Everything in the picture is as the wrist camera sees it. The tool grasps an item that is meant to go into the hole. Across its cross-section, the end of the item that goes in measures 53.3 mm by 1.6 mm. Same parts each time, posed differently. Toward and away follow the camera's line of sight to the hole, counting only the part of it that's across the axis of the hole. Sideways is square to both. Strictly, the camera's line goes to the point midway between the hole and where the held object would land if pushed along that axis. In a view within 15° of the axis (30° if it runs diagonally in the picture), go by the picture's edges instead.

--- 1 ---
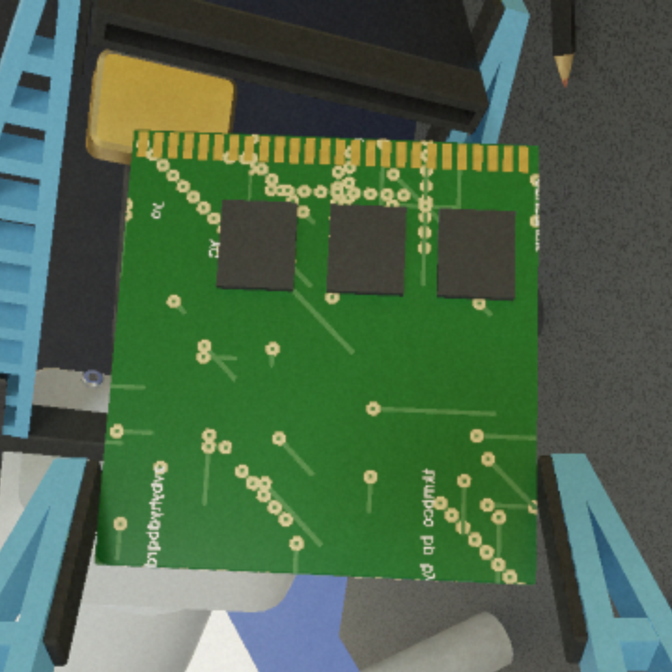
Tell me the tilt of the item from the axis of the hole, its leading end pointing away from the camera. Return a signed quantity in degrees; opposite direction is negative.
-20
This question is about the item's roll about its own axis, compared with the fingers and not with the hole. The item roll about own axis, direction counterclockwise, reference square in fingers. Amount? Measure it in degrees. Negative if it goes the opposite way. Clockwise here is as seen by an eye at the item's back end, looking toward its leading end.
-1
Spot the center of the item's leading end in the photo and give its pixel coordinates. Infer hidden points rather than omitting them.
(335,139)
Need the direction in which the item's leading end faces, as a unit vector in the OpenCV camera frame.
[0.05, -0.98, 0.19]
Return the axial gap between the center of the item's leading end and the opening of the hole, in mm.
14.8

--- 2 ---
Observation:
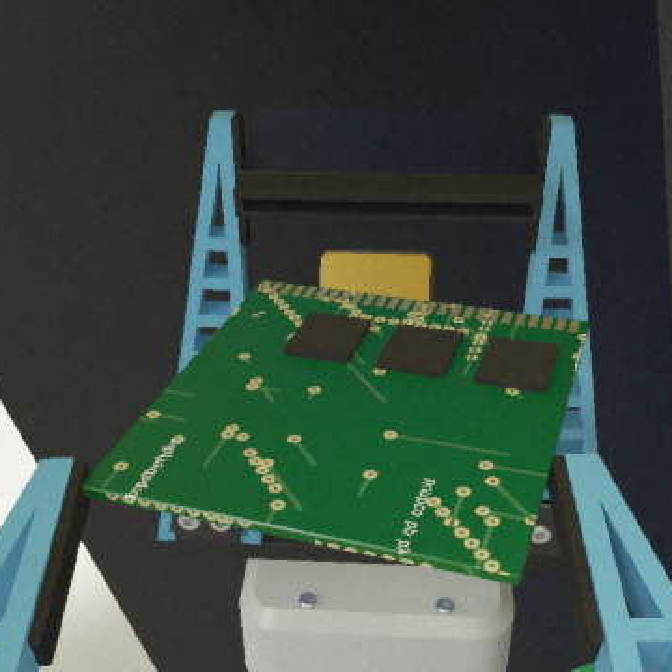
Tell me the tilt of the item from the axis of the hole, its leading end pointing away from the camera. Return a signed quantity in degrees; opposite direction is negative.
8
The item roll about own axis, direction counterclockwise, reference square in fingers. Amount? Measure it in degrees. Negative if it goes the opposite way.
1
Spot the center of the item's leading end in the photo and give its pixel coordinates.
(417,303)
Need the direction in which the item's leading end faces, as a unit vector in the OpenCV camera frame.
[0.33, -0.58, 0.74]
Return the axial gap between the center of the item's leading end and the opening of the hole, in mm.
35.0

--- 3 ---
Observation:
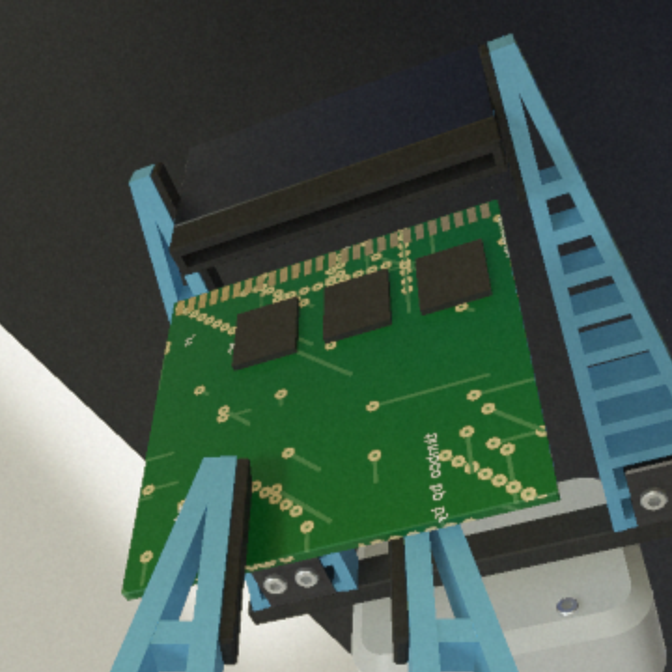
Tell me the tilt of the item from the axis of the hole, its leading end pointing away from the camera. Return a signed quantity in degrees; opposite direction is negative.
0
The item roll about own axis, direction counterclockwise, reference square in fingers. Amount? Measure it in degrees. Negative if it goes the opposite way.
20
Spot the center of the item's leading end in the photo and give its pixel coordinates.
(329,256)
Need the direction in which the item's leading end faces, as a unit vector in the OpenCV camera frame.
[0.00, -0.74, 0.68]
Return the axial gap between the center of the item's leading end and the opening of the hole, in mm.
12.0

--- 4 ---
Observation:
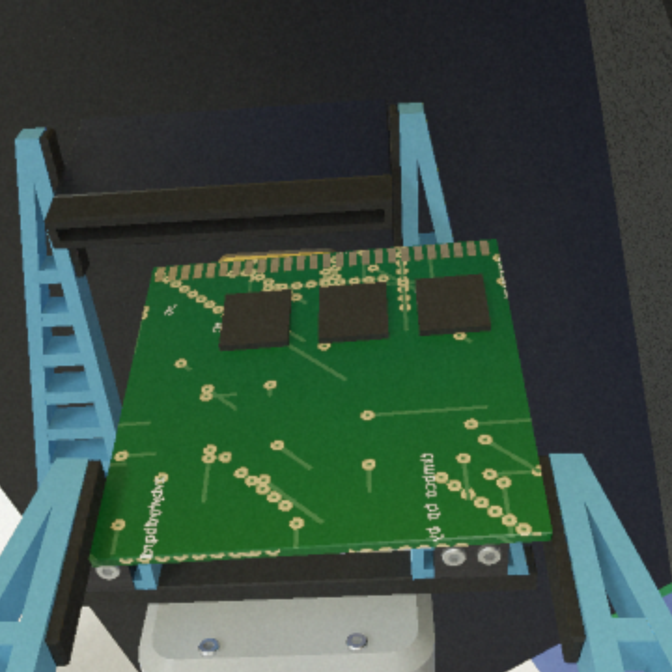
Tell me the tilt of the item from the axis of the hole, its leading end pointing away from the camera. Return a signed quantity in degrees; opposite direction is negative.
0
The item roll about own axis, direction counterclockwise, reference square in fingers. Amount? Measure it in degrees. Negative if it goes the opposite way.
5
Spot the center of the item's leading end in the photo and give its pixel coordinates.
(323,257)
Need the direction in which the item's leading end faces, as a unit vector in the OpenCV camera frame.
[0.01, -0.74, 0.68]
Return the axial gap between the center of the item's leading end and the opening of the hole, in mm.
11.2

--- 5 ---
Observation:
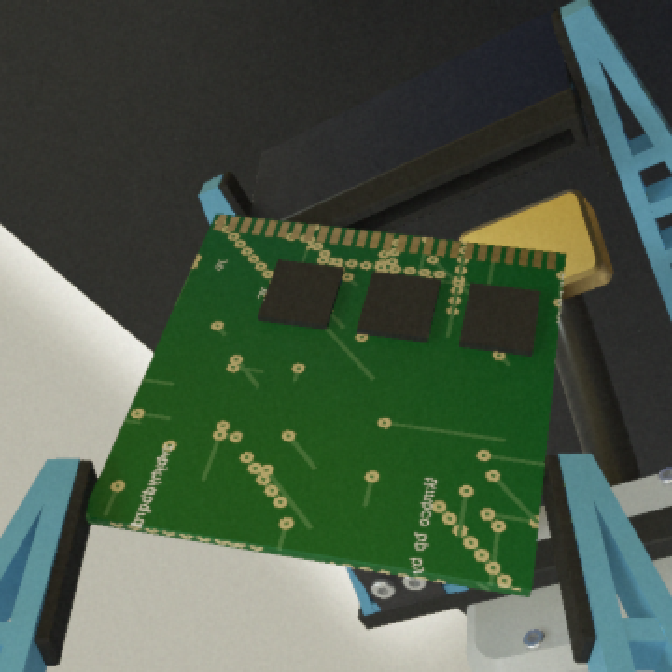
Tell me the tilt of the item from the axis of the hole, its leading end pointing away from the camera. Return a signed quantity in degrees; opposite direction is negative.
-4
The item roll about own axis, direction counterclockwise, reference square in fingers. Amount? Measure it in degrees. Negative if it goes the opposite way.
1
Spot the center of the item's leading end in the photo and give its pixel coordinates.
(386,236)
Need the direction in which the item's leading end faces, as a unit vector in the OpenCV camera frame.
[0.21, -0.79, 0.58]
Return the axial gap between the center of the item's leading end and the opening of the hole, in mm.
6.8

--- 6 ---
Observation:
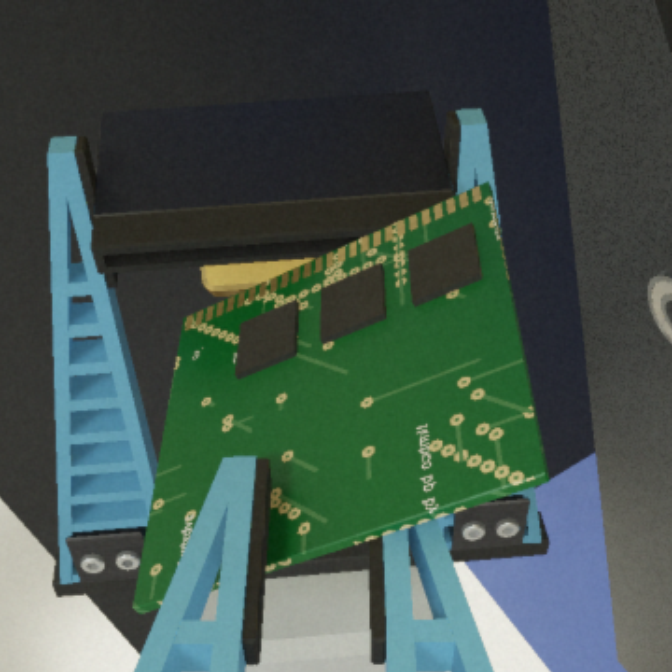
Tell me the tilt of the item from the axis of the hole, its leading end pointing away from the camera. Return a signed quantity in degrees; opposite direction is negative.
8
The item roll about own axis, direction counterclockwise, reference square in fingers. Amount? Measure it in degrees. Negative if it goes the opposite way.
27
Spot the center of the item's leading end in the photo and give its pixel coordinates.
(328,256)
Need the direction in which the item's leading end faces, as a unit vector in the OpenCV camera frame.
[0.01, -0.74, 0.68]
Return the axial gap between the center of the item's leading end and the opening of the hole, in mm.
2.9

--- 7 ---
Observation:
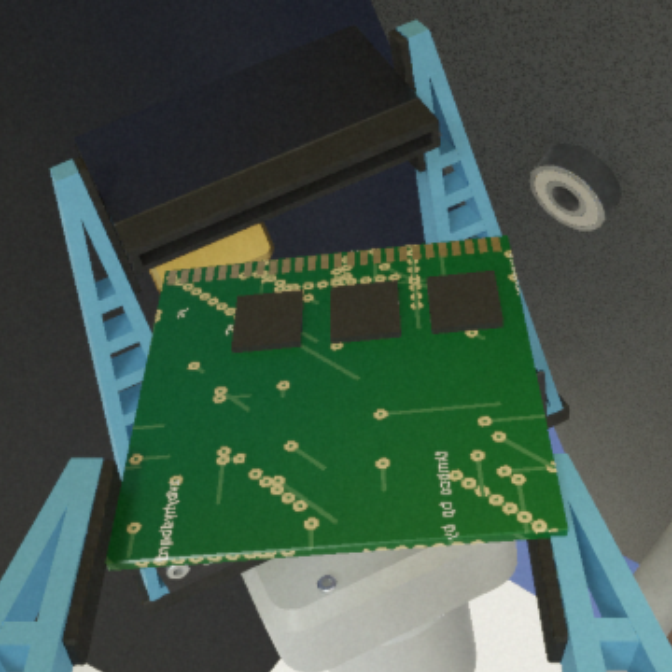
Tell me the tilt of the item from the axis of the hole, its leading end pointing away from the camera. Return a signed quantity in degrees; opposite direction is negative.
16
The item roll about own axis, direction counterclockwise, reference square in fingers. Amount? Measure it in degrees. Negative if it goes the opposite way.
6
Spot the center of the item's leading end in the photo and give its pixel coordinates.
(334,256)
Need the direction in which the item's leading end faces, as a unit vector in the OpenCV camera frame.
[0.01, -0.74, 0.68]
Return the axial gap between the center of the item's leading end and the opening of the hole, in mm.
19.7

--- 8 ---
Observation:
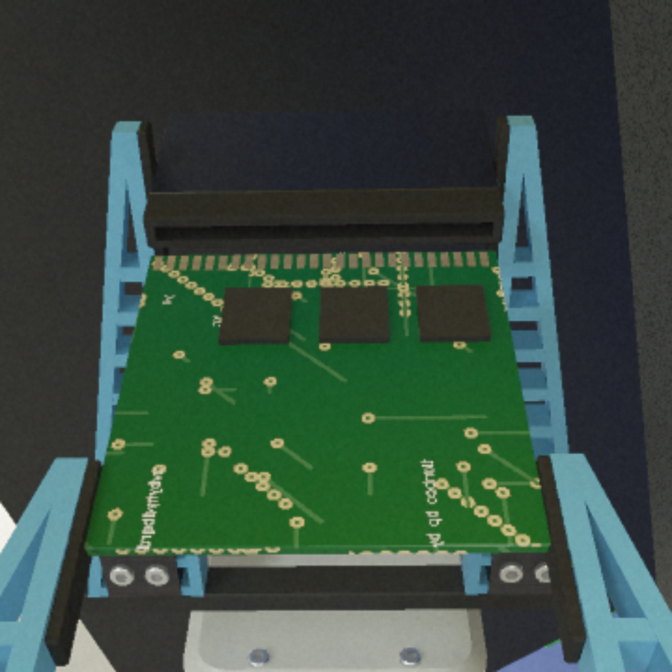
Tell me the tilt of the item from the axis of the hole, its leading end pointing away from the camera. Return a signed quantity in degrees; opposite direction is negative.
0
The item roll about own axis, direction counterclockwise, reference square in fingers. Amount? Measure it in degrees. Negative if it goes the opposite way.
0
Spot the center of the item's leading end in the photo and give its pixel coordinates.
(322,257)
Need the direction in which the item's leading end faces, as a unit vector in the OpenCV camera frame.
[0.01, -0.74, 0.68]
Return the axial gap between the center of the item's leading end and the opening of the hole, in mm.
7.0
